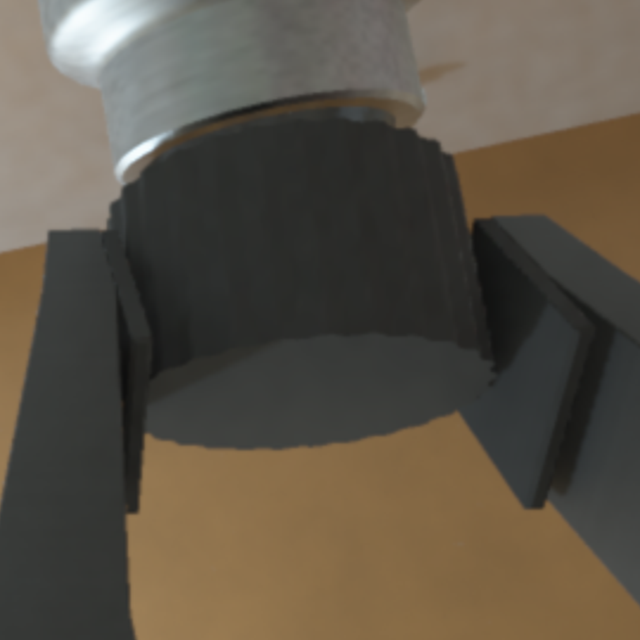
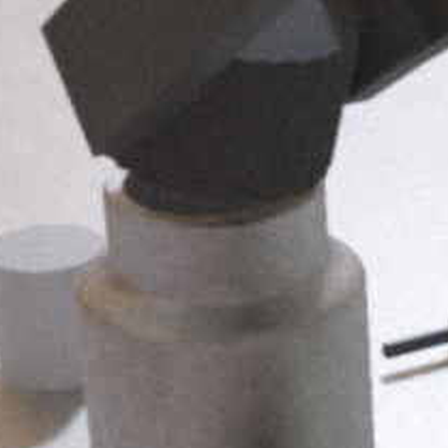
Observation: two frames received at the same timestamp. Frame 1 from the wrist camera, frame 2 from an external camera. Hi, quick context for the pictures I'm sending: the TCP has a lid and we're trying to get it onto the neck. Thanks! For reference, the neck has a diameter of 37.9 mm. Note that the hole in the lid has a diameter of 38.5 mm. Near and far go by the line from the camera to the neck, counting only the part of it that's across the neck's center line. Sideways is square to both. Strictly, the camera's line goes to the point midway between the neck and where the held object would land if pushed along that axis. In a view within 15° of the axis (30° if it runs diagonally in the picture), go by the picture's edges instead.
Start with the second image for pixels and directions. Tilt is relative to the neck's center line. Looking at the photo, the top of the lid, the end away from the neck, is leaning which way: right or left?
right

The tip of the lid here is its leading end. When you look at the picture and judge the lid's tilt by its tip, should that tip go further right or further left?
The tip should go further right.

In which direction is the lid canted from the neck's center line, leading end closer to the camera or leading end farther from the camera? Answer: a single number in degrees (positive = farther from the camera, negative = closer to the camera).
6.7

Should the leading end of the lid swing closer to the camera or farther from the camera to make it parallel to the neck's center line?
Closer

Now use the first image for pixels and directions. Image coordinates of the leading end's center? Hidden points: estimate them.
(274, 206)

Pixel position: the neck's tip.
(265, 151)

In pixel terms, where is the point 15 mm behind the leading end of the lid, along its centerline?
(289, 315)

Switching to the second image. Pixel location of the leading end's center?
(210, 139)

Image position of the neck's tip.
(214, 179)

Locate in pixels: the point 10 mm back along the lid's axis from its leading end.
(219, 87)

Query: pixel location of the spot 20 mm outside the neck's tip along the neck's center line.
(205, 68)

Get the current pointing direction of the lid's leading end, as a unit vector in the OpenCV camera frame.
[-0.24, 0.84, 0.49]

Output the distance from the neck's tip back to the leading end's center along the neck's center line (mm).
7.3

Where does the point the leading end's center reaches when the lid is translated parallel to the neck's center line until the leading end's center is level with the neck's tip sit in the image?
(213, 178)

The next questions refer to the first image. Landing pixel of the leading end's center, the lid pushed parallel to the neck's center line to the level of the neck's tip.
(264, 152)
